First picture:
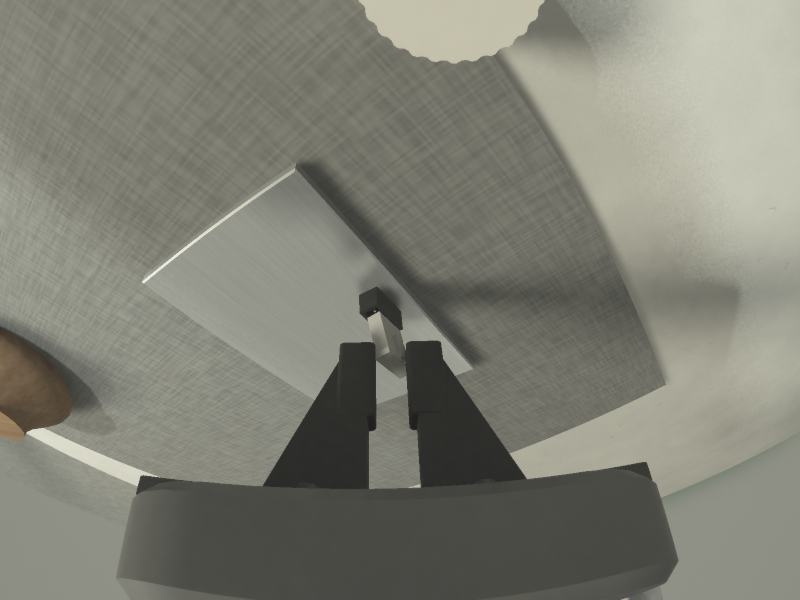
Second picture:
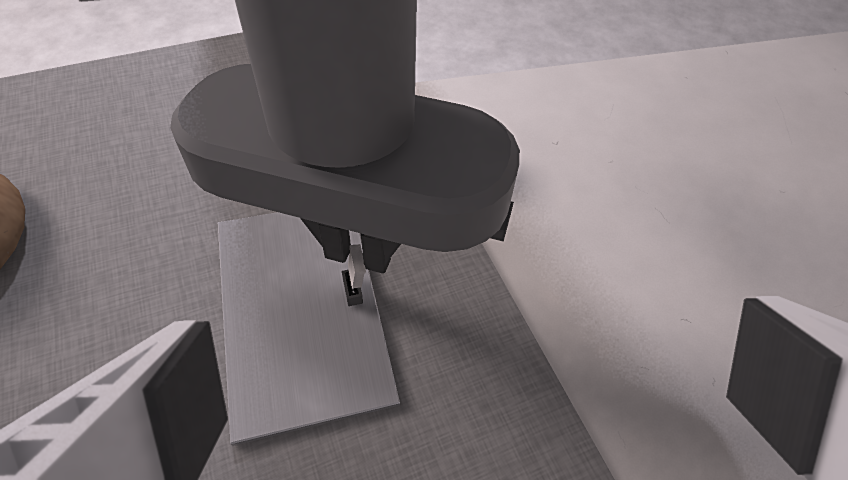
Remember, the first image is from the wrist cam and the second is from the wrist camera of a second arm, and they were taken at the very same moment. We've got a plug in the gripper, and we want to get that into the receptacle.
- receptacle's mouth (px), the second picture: (351, 283)
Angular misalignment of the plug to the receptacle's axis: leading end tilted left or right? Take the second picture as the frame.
left
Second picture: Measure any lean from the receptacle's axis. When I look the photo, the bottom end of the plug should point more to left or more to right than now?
right
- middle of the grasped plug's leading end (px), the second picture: (354, 276)
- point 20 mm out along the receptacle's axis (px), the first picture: (384, 372)
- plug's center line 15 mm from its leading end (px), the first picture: (393, 361)
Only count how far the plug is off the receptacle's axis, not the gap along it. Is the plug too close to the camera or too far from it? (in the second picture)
Too far
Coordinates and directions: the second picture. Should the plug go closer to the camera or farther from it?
Closer
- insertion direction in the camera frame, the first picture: [-0.07, -0.74, 0.67]
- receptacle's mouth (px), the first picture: (381, 321)
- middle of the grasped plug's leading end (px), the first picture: (384, 324)
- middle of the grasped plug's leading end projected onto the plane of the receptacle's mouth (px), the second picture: (354, 279)
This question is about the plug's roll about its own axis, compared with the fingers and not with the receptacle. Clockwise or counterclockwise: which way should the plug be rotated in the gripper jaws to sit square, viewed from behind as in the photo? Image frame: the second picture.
Clockwise
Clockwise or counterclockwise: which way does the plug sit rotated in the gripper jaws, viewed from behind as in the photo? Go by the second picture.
Counterclockwise
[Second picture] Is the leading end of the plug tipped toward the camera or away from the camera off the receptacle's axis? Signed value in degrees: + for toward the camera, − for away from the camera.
-2
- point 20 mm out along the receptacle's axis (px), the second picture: (348, 261)
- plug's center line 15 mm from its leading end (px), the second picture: (357, 260)
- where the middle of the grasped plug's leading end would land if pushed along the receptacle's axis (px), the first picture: (383, 316)
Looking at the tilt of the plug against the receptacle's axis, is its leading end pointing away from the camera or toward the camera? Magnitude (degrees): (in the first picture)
away, 2 deg
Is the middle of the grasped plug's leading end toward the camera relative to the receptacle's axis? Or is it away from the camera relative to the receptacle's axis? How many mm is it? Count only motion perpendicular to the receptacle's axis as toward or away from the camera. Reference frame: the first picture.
toward, 2.4 mm
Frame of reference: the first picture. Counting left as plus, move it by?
0.7 mm
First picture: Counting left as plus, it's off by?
-0.7 mm
